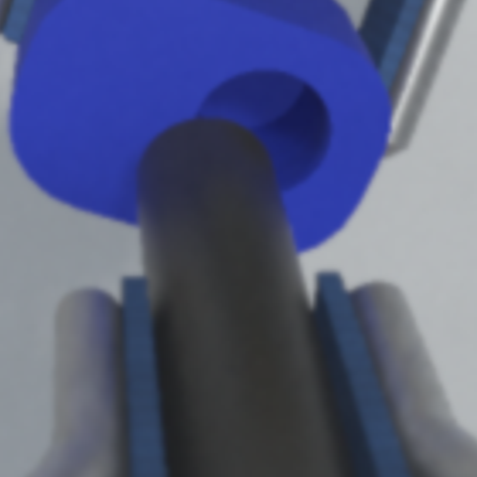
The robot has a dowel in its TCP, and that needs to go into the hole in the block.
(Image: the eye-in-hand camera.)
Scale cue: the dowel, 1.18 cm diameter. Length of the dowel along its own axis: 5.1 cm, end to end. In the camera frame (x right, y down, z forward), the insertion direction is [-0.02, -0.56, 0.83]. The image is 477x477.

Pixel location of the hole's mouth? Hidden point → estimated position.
[262, 134]
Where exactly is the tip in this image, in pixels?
[203, 172]
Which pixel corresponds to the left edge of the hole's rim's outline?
[193, 149]
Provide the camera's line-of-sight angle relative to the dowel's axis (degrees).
28°
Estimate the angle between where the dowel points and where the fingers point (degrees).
3°
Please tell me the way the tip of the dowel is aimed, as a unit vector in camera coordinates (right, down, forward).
[-0.02, -0.56, 0.83]
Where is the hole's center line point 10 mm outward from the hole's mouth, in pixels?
[277, 187]
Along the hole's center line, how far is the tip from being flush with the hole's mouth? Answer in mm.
2.8 mm
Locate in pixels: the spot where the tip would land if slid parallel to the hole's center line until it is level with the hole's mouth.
[201, 157]
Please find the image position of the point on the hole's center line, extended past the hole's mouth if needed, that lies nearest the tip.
[266, 148]
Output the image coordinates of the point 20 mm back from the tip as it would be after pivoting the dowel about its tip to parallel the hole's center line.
[226, 298]
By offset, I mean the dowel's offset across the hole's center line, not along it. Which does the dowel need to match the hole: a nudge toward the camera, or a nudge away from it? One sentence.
It needs a nudge toward the camera.
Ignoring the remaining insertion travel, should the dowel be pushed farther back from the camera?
No.
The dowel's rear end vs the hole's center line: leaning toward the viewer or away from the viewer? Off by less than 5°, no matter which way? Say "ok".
ok
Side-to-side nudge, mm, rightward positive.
5.7 mm
